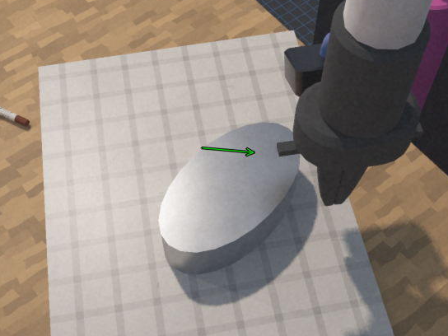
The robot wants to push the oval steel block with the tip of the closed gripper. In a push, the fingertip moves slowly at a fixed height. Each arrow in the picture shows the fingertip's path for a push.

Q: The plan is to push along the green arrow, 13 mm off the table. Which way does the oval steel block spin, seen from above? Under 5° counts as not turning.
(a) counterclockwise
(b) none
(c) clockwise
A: c
